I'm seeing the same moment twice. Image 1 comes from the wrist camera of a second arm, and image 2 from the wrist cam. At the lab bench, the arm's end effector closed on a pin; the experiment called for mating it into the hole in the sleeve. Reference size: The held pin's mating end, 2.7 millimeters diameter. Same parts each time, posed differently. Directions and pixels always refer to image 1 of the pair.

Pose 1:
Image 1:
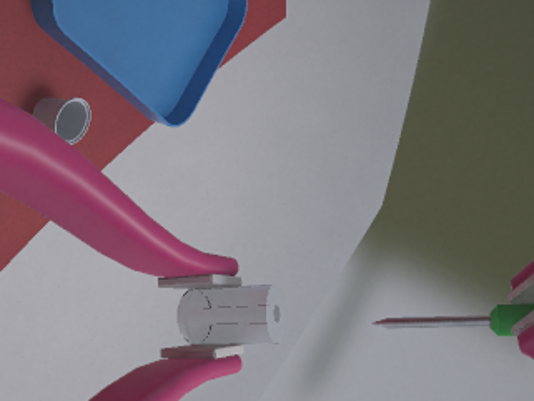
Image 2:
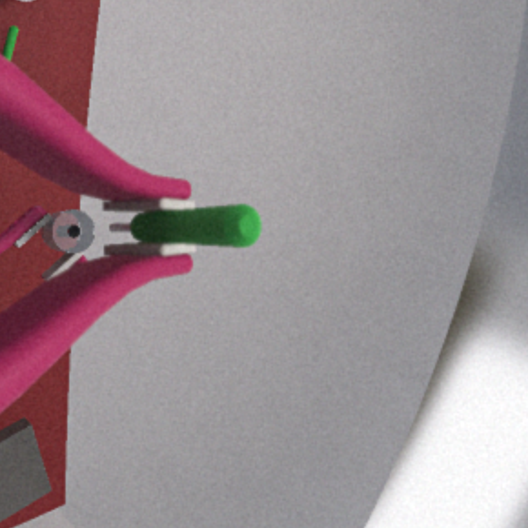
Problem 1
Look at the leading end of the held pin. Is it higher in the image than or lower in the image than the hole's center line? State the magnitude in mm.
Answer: 3.1 mm lower

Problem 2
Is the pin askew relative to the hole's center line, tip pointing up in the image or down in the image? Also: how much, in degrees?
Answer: 0°

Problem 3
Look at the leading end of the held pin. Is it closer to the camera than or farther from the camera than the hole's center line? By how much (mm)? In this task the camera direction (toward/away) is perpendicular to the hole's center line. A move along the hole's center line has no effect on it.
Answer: 5.3 mm farther
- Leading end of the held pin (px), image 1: [372, 323]

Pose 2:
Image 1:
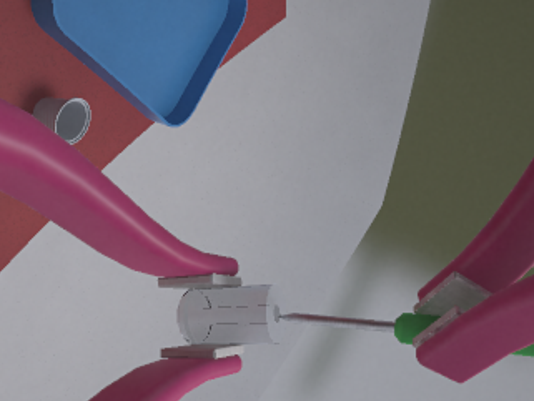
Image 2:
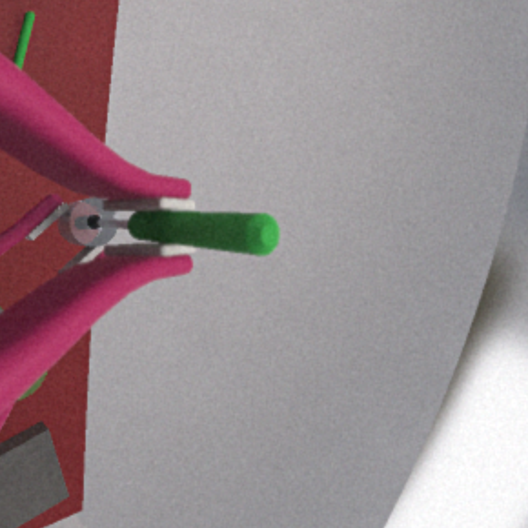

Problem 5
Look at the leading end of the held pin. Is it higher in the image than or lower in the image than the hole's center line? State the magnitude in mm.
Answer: 0.7 mm lower

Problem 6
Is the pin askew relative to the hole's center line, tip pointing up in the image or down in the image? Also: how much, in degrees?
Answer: 7° up

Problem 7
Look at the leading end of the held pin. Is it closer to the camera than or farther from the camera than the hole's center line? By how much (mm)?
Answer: 0.7 mm farther
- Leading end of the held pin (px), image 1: [278, 316]

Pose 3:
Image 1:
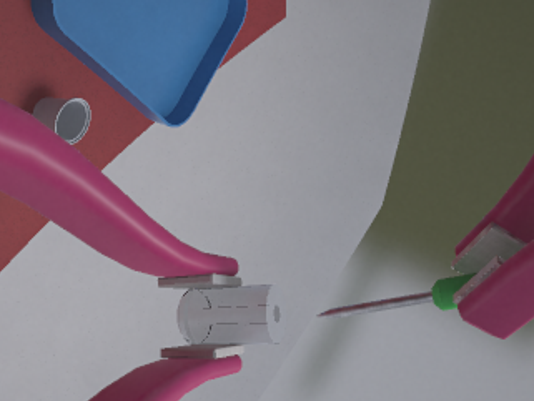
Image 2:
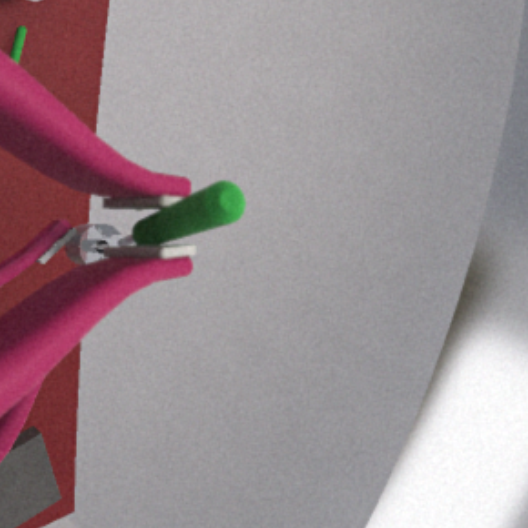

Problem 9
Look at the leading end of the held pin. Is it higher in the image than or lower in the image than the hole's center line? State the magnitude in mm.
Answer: 0.9 mm lower

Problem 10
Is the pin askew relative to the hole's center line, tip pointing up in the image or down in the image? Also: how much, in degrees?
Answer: 8° down

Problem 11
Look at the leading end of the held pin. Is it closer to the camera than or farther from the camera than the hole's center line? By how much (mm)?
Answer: 2.7 mm farther
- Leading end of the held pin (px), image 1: [316, 316]

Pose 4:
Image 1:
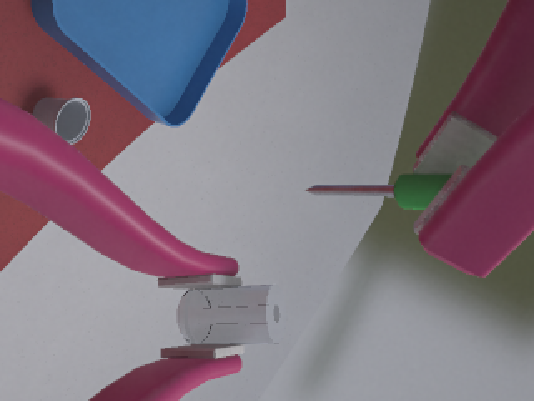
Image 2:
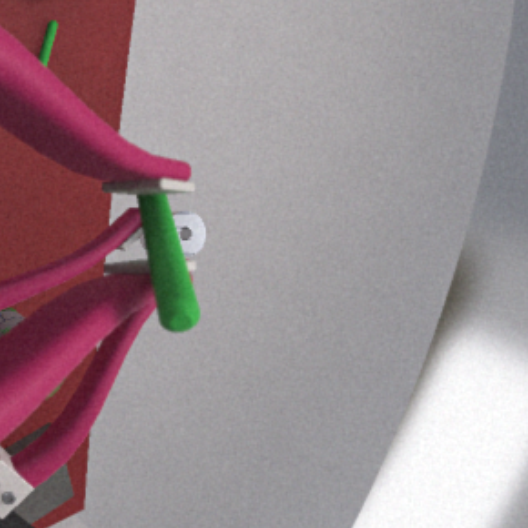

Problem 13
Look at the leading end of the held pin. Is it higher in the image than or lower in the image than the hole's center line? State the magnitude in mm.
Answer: 31.2 mm higher

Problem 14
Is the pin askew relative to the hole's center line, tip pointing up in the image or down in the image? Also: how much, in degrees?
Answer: 8° up

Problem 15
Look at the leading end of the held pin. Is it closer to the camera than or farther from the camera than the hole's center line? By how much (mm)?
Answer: 5.8 mm farther
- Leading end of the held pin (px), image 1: [305, 190]

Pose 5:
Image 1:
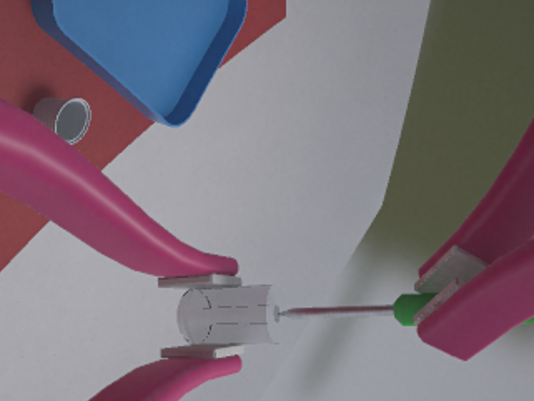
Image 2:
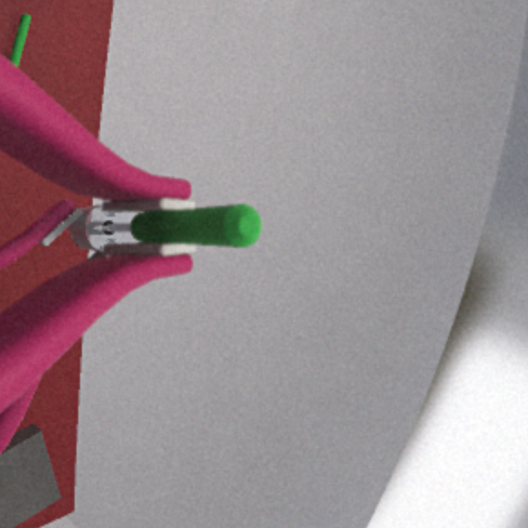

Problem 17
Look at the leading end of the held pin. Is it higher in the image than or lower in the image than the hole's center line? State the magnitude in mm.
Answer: 0.0 mm

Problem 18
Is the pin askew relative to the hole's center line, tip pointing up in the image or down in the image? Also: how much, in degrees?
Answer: 0°

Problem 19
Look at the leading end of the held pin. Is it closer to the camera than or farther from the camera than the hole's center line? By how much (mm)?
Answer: 0.0 mm
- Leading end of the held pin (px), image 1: [278, 313]

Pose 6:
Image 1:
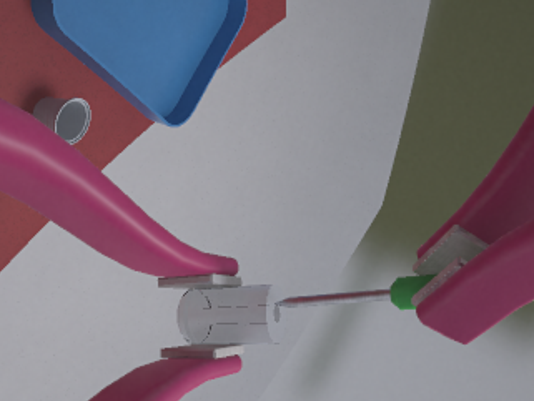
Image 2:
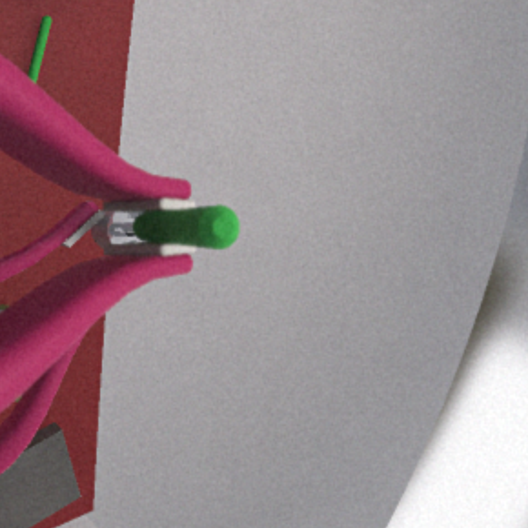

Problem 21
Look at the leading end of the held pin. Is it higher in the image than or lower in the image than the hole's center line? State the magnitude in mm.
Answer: 2.6 mm higher

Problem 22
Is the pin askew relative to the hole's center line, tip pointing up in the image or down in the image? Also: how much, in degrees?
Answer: 2° down

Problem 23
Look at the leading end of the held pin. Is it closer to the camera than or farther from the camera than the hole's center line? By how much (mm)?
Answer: 1.7 mm closer
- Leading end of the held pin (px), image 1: [274, 303]
